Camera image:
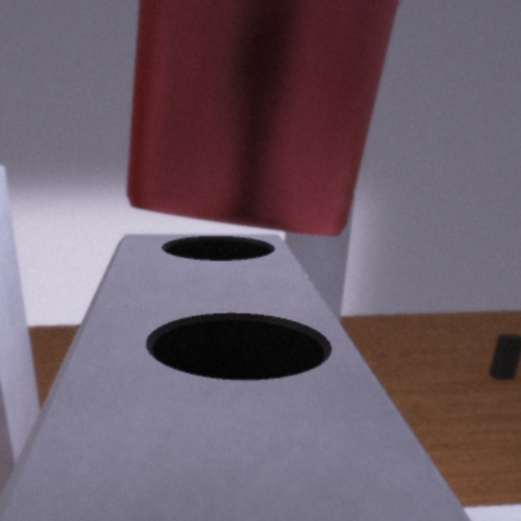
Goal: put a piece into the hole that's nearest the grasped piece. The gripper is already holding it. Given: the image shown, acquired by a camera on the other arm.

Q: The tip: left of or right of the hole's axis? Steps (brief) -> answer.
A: Tip at (234, 220), hole at (237, 342)
Gap along the axis ≈ 18.3 mm
Pushed straight in, it lands at (227, 376)
Its miss has a component of 8.6 px left
Scale that way ≈ 7.36 px/mm
Offset = 8.6 / 7.36 = 1.2 mm
Final answer: left

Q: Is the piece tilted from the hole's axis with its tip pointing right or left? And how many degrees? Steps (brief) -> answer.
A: Tip at (234, 220)
10 mm back along its center line: (250, 112)
If it were straight, that would be at (239, 111)
The difference has a component of 11.4 px right
At about 10.04 px/mm, that's 11.4 / 10.04 = 1.1 mm
Its tail end leans asin(1.1 / 10) = 6° that way, so its tip points left
Final answer: 6 degrees left

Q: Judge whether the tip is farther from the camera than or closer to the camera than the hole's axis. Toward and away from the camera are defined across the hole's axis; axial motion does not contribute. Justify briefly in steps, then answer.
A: Tip at (234, 220), hole at (237, 342)
Gap along the axis ≈ 18.3 mm
Pushed straight in, it lands at (227, 376)
Its miss has a component of 35.1 px closer to the camera
Scale that way ≈ 2.82 px/mm
Offset = 35.1 / 2.82 = 12.4 mm
Final answer: closer

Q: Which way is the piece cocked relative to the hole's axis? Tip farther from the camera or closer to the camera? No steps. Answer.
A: closer
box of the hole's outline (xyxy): [152, 314, 325, 377]
